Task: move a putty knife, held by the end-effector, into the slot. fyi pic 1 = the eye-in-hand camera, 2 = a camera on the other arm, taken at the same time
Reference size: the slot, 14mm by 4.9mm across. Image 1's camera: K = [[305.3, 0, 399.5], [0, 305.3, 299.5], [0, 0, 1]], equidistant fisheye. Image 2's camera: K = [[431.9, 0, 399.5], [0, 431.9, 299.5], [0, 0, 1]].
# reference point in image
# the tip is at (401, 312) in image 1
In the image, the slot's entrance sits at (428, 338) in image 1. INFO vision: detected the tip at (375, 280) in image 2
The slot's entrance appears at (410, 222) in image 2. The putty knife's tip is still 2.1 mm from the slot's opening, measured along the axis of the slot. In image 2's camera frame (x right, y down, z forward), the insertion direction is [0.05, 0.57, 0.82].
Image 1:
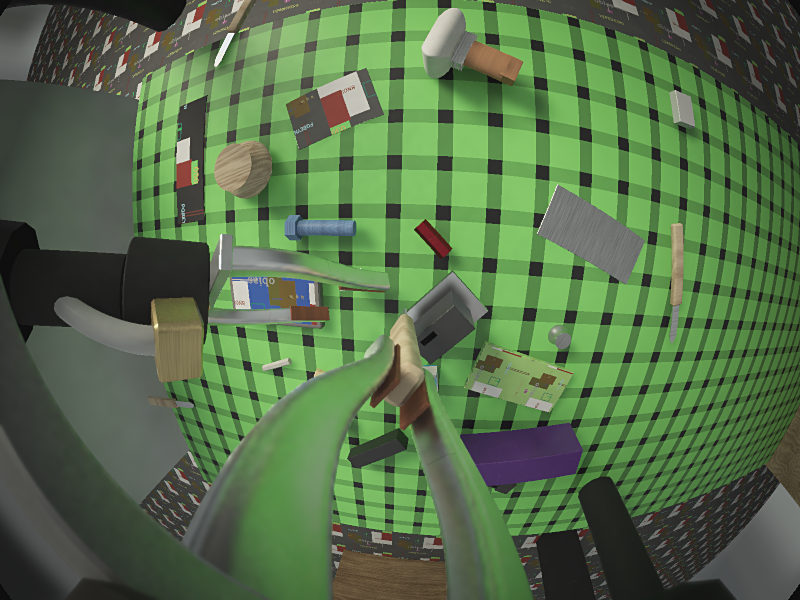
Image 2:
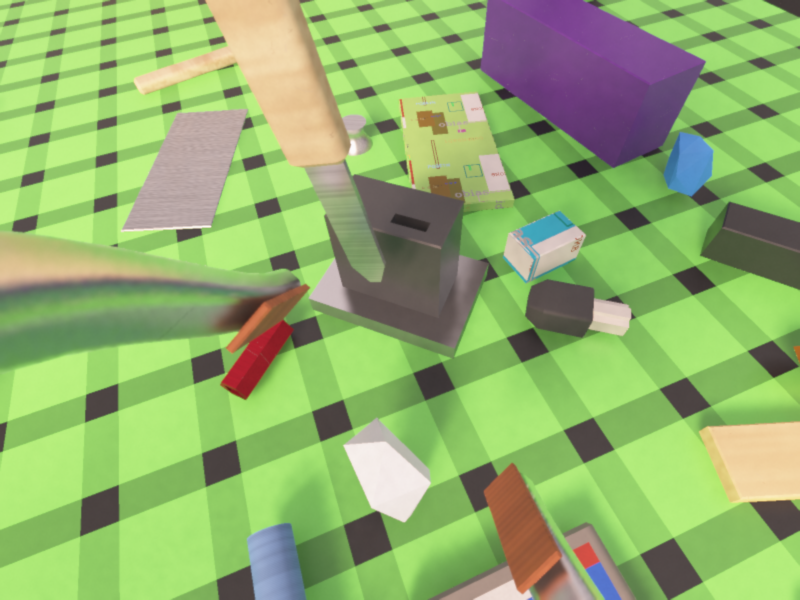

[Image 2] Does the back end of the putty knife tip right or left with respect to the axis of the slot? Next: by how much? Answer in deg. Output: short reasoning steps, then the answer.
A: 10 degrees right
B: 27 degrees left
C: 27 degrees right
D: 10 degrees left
Tip at (375, 280)
50 mm back along its center line: (316, 145)
If it were straight, that would be at (354, 147)
The difference has a component of 39.4 px left
At about 4.34 px/mm, that's 39.4 / 4.34 = 9.1 mm
Its back end leans asin(9.1 / 50) = 10° that way, so its tip points right
So: D
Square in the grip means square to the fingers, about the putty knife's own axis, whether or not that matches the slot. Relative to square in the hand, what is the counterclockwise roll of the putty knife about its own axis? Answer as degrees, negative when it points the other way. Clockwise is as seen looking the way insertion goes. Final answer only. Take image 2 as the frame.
7
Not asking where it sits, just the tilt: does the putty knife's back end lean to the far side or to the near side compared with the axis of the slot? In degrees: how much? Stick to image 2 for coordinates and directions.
4 degrees to the far side
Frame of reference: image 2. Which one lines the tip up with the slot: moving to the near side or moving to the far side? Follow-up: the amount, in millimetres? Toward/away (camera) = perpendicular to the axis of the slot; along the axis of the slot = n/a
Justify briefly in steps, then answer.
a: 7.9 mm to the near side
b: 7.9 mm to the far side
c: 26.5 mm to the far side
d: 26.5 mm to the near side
Image 2: tip at (375, 280), slot at (410, 222)
Image 1: tip at (401, 312), slot at (428, 338)
Let g be the gap along the axis, d the offset away from image 2's camera, and s the offset to the right in image 2
s ≈ -13.5 mm
In image 2 it looks -18.0 mm out along the axis: 0.71 g + 0.71 d + 0.04 s = -18.0
In image 1 it looks -22.3 mm across the axis (right is positive): 0.97 d - 0.25 s = -22.3
Solving: g = 1.9 mm, d = -26.5 mm
So: c
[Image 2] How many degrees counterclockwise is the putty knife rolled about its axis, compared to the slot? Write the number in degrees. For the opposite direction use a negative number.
12
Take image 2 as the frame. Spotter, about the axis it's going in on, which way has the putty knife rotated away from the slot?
Counterclockwise
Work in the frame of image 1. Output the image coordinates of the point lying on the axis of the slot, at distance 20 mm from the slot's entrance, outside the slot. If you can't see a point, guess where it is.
(427, 350)
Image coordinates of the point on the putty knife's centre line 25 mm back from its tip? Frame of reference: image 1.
(401, 319)
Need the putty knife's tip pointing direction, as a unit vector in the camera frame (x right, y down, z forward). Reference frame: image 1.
[0.00, -0.14, 0.99]
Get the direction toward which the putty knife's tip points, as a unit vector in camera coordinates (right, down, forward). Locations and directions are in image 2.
[0.24, 0.60, 0.76]
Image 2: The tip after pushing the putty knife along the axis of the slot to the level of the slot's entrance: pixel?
(376, 284)
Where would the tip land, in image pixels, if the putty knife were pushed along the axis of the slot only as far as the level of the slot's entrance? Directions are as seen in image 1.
(401, 311)
